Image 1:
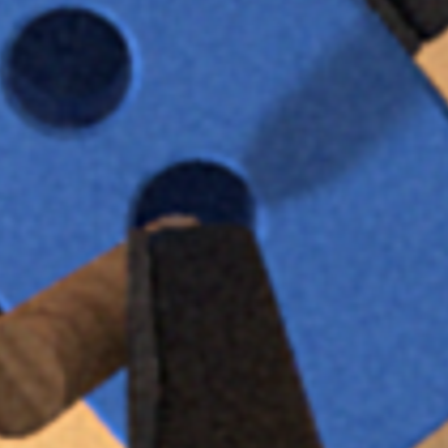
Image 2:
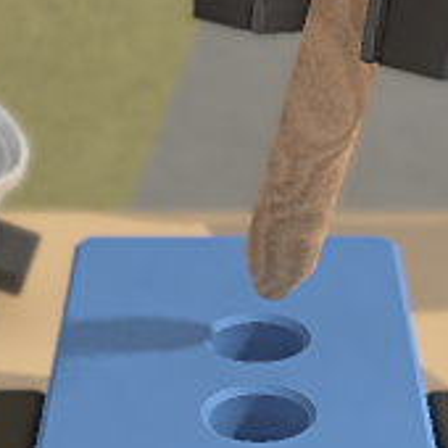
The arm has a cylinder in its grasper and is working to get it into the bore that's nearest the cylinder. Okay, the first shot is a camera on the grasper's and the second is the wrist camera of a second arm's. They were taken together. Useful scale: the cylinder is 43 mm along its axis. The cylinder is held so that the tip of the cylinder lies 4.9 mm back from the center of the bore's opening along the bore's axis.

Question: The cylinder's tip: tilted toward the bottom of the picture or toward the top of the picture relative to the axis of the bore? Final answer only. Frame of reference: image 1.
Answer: Down
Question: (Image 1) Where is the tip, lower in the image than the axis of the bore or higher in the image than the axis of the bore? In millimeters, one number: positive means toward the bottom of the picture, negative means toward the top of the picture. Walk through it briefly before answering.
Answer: Tip at (194, 254), bore at (197, 221)
Gap along the axis ≈ 4.9 mm
Pushed straight in, it lands at (191, 238)
Its miss has a component of 17.7 px toward the bottom of the picture
Scale that way ≈ 12.81 px/mm
Offset = 17.7 / 12.81 = 1.4 mm
So: 1.4
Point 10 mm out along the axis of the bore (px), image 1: (204, 253)
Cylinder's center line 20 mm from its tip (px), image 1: (116, 307)
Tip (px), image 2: (269, 289)
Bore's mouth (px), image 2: (257, 337)
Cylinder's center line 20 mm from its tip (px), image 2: (318, 124)
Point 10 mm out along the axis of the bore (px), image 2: (257, 245)
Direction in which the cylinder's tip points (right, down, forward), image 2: [-0.21, 0.69, 0.69]
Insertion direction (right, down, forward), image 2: [0.00, 0.86, 0.51]
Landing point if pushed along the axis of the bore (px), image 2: (269, 333)
